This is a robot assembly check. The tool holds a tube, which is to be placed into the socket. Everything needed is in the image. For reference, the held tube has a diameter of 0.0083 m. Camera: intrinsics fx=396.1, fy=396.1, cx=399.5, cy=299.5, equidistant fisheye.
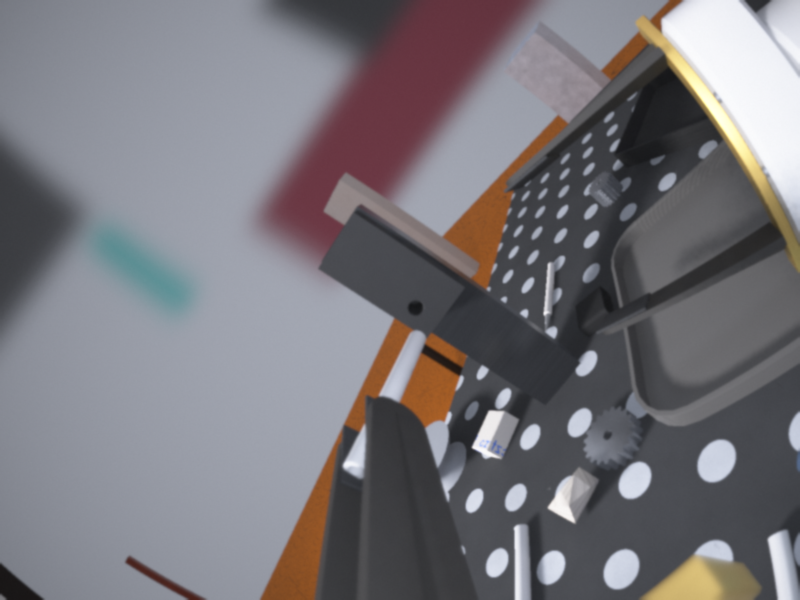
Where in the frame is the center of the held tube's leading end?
x=417, y=338
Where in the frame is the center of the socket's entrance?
x=416, y=308
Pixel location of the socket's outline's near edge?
x=414, y=300
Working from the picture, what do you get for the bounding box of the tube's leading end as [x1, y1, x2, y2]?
[409, 330, 425, 345]
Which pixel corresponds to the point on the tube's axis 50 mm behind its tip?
x=386, y=406
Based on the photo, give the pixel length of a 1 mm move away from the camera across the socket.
1.7
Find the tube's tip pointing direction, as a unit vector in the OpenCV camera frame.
[0.27, -0.44, 0.86]
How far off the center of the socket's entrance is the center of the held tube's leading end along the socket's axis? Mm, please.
32.6 mm
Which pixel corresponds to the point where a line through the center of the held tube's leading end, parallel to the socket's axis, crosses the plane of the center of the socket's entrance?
x=414, y=316
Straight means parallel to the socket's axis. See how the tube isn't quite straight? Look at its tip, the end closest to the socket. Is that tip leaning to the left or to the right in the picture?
Right
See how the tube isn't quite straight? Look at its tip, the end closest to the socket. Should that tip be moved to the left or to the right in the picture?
Left
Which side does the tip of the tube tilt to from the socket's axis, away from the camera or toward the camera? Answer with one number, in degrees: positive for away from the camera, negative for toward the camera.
-8
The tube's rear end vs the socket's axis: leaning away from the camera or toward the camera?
Away
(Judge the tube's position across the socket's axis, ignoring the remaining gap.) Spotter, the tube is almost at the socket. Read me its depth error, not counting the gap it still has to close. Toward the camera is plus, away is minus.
-4.6 mm
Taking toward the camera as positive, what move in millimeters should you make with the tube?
4.6 mm
